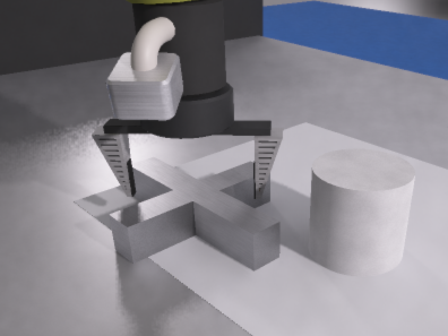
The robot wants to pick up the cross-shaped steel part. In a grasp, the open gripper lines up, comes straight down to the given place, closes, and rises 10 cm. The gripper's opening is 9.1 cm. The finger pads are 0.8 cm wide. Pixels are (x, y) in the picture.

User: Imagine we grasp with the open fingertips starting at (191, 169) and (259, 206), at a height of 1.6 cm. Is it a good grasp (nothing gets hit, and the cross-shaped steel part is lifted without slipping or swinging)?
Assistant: No
